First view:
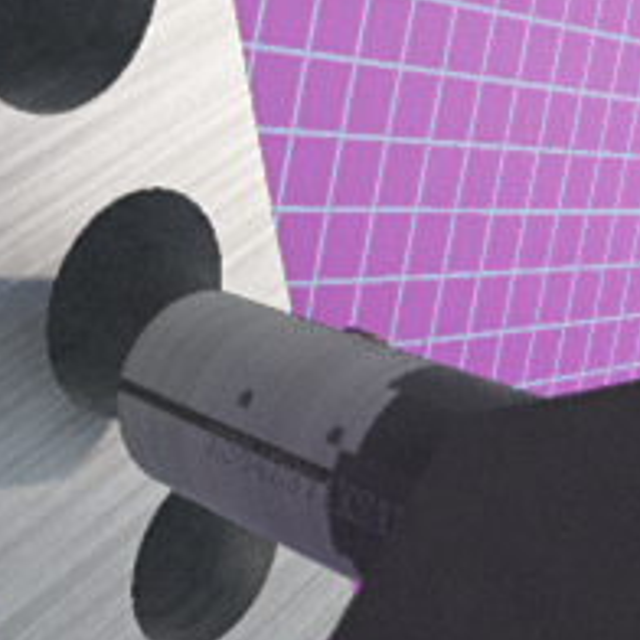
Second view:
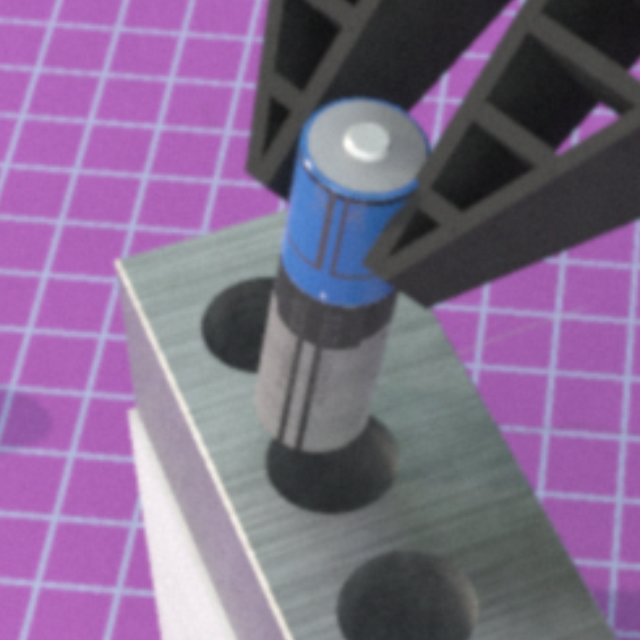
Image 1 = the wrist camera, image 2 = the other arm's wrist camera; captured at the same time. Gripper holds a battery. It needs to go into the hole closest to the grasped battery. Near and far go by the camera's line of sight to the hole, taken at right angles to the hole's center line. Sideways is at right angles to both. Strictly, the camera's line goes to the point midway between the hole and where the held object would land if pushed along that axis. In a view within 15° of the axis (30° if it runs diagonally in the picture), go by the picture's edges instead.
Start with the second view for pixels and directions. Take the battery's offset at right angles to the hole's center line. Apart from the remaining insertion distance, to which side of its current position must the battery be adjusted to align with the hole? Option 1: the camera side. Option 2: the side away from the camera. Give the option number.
1

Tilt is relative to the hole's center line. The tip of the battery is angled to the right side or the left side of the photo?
It is angled to the left side.

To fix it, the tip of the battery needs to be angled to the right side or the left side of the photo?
It needs to be angled to the right side.

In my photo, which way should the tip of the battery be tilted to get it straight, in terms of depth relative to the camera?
Toward the camera

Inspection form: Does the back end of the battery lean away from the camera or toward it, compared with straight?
The back end leans 5.4° toward the camera.

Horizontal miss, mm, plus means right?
-2.2 mm

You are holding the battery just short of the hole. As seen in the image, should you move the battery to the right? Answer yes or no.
Yes

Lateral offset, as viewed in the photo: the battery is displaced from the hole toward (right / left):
Left
